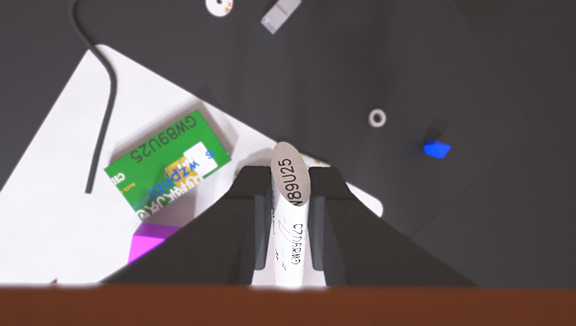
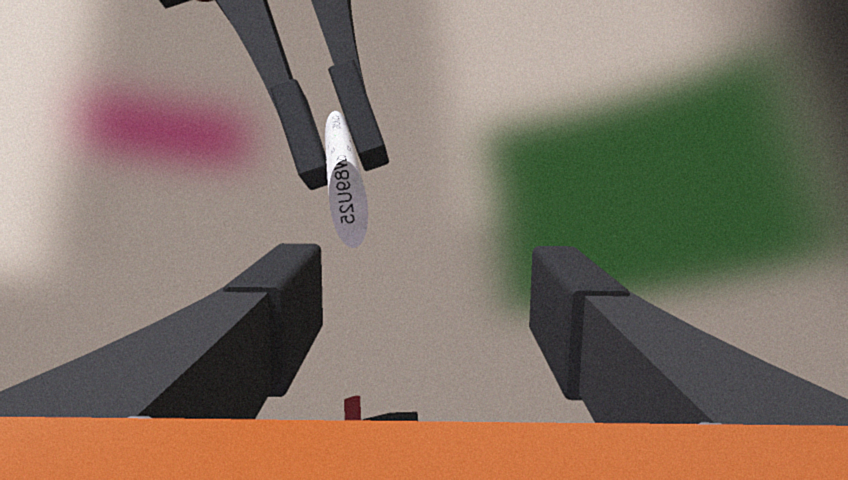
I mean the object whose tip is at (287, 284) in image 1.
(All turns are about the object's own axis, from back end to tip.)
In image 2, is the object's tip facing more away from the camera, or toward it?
Toward

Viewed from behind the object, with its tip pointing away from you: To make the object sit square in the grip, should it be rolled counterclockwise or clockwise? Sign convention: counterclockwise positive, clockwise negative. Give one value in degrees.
-13

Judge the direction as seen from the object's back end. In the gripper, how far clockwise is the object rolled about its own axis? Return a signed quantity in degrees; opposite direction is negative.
-13

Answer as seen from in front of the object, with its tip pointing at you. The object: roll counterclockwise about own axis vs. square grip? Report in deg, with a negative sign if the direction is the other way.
-13

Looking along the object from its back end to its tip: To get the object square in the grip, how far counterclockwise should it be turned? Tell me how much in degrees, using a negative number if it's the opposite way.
-13
